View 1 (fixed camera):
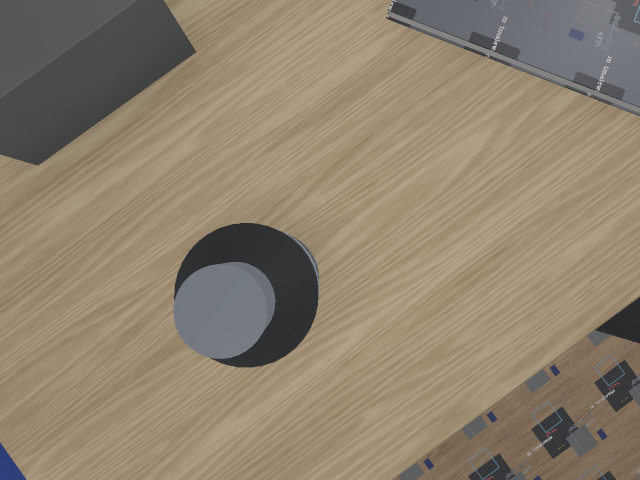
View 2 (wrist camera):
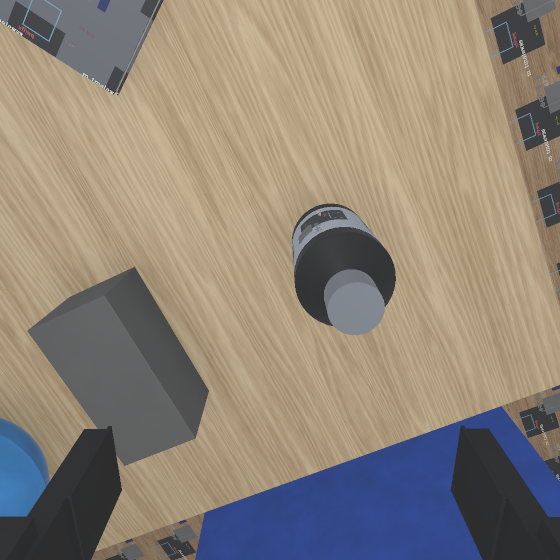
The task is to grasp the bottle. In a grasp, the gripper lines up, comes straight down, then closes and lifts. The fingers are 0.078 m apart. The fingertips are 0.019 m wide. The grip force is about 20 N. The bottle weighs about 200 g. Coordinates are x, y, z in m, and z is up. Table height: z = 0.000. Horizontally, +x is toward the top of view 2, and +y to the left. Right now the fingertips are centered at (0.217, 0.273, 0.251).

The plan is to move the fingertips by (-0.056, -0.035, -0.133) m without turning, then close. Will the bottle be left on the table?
Yes.

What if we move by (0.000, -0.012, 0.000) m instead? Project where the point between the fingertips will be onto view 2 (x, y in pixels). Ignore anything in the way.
(336, 458)

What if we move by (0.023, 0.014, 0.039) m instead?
(180, 528)

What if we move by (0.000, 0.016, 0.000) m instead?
(216, 458)

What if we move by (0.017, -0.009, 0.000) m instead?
(325, 395)
